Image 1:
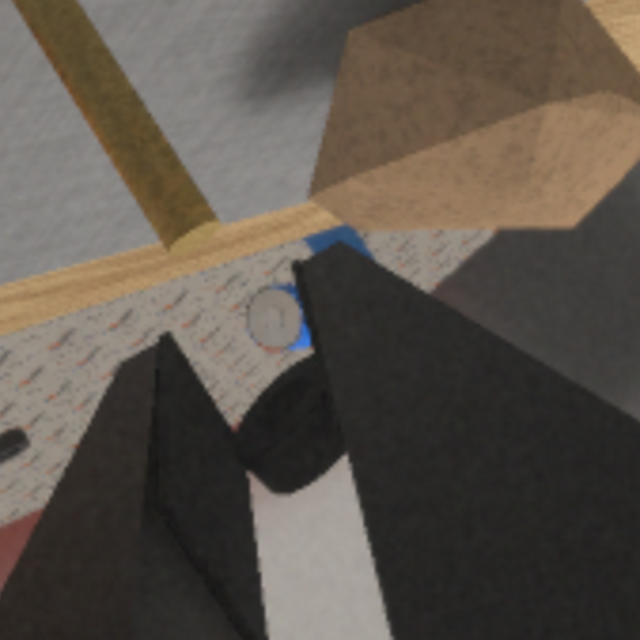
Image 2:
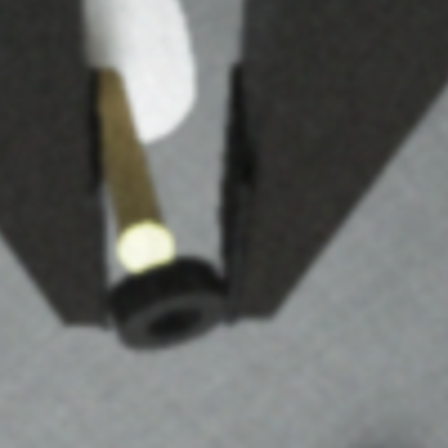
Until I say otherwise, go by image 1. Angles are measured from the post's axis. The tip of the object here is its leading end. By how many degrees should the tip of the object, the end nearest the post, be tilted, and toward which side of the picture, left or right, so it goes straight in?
13° to the right
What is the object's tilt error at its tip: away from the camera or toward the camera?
The tip is off by 30° toward the camera.
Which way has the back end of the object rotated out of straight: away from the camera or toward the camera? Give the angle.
Away from the camera, 30°
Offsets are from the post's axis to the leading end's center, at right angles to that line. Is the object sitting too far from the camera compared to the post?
No
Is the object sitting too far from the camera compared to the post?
No
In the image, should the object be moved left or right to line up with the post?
Right
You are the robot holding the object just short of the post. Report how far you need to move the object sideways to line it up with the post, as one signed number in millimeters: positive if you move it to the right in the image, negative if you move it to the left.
+1.5 mm
